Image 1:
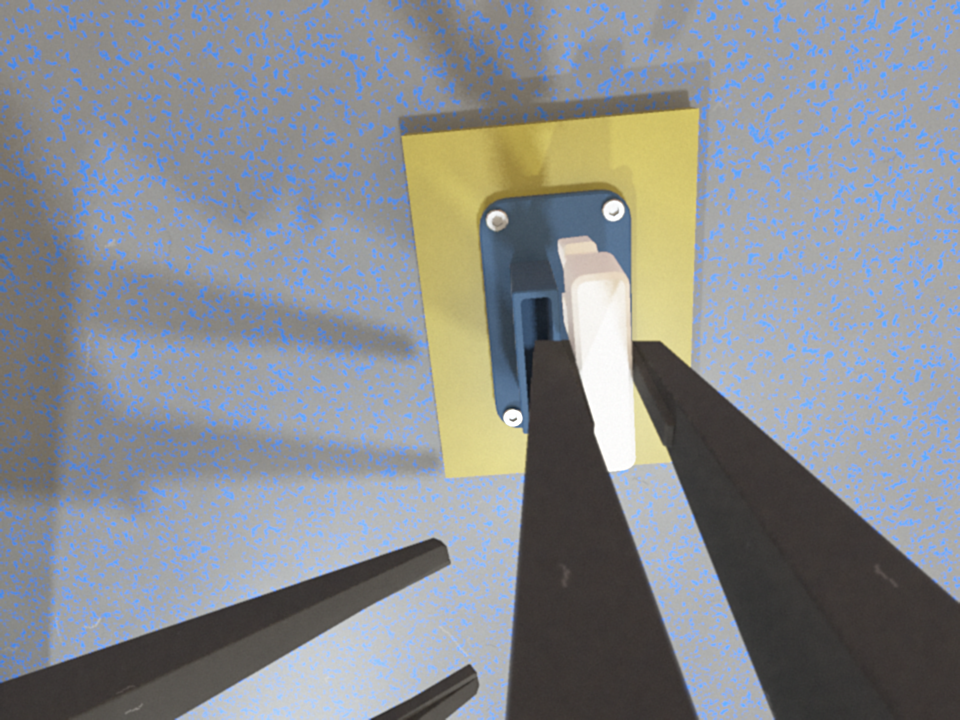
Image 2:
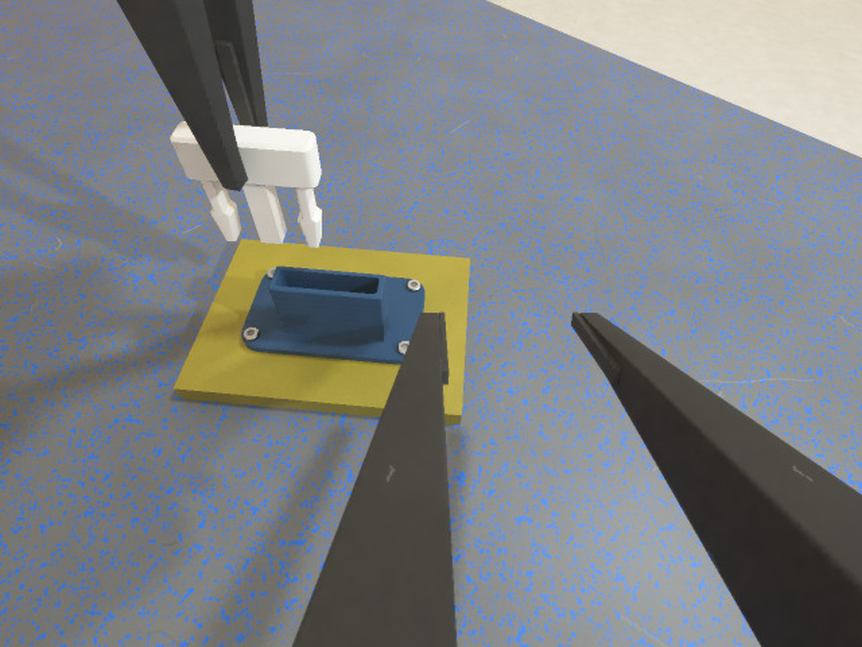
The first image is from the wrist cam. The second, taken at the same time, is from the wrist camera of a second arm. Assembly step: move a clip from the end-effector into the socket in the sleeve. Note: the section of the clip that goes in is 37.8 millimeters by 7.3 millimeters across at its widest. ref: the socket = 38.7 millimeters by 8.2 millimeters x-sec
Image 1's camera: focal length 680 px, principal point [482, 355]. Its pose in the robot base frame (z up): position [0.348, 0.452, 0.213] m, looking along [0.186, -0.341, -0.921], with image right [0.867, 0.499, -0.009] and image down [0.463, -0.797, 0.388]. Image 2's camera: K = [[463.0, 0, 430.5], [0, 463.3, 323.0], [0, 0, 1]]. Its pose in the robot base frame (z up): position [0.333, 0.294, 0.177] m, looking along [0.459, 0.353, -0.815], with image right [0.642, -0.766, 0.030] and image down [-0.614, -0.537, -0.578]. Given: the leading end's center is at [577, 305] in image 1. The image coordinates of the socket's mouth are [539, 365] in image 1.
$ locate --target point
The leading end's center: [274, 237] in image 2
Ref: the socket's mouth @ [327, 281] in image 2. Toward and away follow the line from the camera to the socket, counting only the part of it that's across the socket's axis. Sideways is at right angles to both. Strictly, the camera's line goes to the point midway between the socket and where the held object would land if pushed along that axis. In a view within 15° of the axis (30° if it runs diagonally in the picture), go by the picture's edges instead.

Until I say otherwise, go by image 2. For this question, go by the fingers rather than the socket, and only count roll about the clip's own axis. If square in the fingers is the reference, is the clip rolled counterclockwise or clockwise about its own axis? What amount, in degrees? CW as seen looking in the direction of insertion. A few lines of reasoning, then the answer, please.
Across its leading end, its midline runs from [228, 233] to [320, 240]
Square in the fingers, that would run from [230, 230] to [318, 244]
So it's rolled about 7° counterclockwise
Answer: Counterclockwise, 7°
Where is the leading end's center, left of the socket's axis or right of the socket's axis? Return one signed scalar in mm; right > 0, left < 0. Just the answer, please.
-14.1
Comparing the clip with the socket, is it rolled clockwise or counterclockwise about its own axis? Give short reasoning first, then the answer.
Across its leading end, its midline runs from [228, 233] to [320, 240]
Matched to the socket, that would run from [229, 232] to [320, 241]
So it's rolled about 2° counterclockwise
Answer: Counterclockwise
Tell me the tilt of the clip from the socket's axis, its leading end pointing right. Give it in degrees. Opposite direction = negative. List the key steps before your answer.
Leading end at [274, 237]
30 mm back along its center line: [253, 168]
If it were straight, that would be at [251, 168]
The difference has a component of 2.1 px right
At about 3.26 px/mm, that's 2.1 / 3.26 = 0.6 mm
Its rear end leans asin(0.6 / 30) = 1° that way, so its leading end points left
Answer: -1
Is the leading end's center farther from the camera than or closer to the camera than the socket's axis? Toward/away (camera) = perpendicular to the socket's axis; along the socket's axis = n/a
Farther
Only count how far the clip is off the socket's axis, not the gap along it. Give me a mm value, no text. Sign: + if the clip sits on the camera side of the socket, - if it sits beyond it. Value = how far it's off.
-17.4
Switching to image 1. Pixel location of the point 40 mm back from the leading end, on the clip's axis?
[604, 376]
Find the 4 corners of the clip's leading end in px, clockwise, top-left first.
[557, 239], [588, 235], [596, 366], [567, 369]
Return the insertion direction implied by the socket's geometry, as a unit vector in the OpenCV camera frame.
[0.01, -0.39, 0.92]
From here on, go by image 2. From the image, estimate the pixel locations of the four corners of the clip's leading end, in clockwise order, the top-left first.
[231, 227], [322, 233], [318, 247], [225, 240]
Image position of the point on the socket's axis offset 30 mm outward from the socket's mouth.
[313, 221]
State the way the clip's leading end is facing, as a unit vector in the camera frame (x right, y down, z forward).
[-0.05, 0.58, 0.81]
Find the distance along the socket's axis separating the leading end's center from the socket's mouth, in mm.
11.3 mm
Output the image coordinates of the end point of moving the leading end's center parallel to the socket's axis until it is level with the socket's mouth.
[281, 258]
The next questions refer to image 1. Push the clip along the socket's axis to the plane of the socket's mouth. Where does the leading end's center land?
[572, 291]
